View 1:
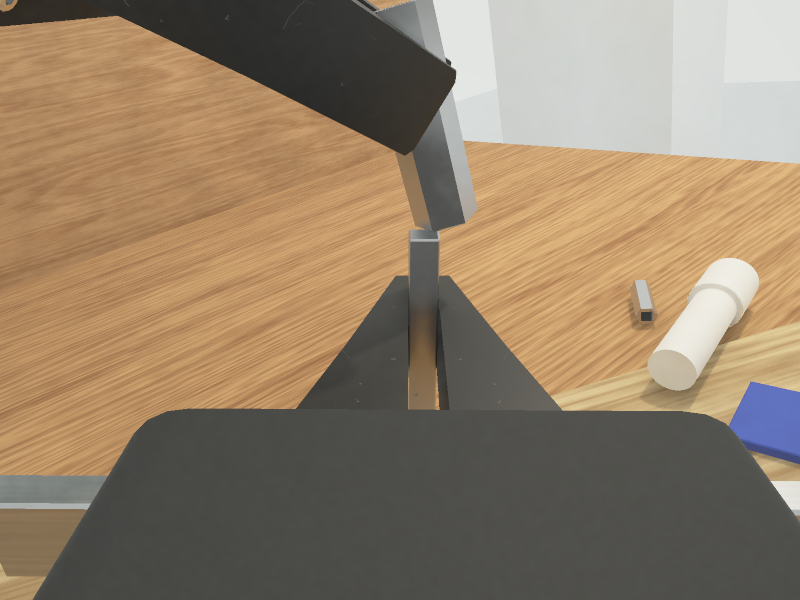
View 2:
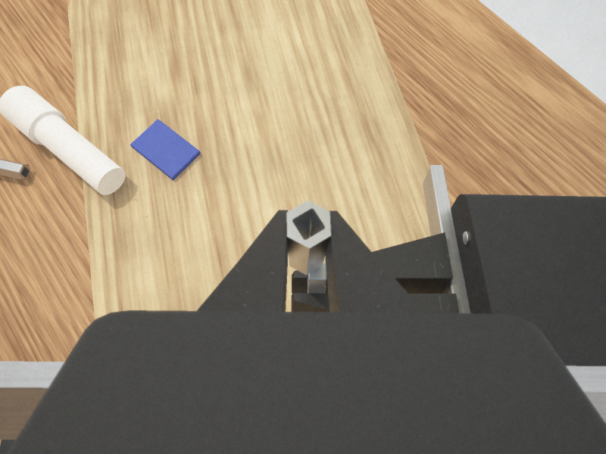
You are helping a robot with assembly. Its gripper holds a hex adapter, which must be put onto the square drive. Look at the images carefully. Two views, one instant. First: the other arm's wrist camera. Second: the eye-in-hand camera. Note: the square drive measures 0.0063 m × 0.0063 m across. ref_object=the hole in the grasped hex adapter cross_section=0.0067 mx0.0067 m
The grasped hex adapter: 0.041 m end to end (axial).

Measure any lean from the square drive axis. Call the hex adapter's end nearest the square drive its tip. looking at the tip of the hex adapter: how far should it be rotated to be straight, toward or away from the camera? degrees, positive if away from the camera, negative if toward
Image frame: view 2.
-15°
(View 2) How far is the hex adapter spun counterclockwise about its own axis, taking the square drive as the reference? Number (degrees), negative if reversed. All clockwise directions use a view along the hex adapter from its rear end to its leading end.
32
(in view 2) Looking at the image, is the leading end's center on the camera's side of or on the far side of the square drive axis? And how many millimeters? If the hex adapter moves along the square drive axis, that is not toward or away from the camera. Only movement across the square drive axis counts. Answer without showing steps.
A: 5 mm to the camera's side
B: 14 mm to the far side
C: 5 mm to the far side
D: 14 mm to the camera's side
C
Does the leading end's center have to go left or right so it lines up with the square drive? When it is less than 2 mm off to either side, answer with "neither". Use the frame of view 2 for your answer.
right
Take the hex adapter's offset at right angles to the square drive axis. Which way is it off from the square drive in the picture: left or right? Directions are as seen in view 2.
Left
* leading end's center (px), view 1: (446, 218)
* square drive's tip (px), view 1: (424, 234)
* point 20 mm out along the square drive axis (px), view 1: (425, 134)
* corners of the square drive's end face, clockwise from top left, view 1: (410, 229), (437, 229), (438, 238), (410, 238)
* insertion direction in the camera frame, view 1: [0.01, 0.89, 0.45]
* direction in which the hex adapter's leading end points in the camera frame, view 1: [0.26, 0.86, 0.44]
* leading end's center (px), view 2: (305, 256)
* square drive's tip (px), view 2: (317, 270)
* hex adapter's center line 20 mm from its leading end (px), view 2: (306, 243)
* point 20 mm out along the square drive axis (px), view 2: (319, 244)
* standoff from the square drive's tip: 2 mm
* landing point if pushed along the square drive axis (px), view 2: (305, 258)
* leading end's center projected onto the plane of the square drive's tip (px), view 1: (446, 226)
